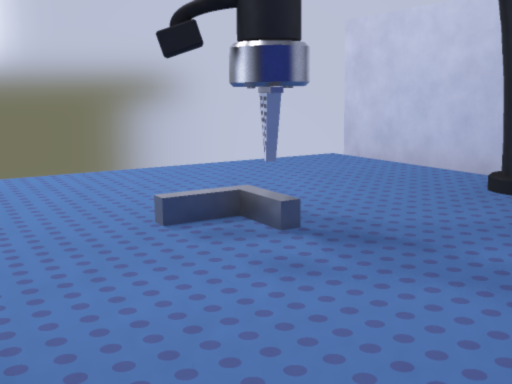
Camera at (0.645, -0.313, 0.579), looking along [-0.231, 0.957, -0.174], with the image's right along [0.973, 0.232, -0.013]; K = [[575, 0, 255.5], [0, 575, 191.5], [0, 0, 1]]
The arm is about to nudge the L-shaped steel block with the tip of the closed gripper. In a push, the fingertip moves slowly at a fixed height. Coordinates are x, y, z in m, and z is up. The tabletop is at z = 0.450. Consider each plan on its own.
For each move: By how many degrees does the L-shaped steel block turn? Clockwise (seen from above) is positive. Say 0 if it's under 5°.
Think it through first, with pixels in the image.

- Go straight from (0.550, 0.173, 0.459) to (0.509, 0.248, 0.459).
Center of mass: (232, 205)
Path: (280, 228) to (255, 209)
Looking along the push, its line passes 0.023 m right of the center of mass.
Pushing on the right turns it counterclockwise.
Answer: -24

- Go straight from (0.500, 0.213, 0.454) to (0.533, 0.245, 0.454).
Center of mass: (232, 205)
Path: (238, 221) to (277, 215)
Looking along the push, its line passes 0.028 m right of the center of mass.
Pushing on the right turns it counterclockwise.
Answer: -15

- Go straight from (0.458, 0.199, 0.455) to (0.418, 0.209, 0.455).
Center of mass: (232, 205)
Path: (192, 222) to (158, 218)
Looking along the push, its line passes 0.047 m left of the center of mass.
Pushing on the left turns it clockwise.
Answer: 19

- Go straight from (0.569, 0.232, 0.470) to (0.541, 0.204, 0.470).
Center of mass: (232, 205)
Path: (311, 204) to (277, 209)
Looking along the push, its line passes 0.062 m left of the center of mass.
Pushing on the left turns it clockwise.
Answer: 18

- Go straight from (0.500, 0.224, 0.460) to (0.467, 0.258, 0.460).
Center of mass: (232, 205)
Path: (241, 213) to (219, 205)
Looking along the push, its line passes 0.001 m left of the center of mass.
That leaves almost no lever to turn it.
Answer: 0
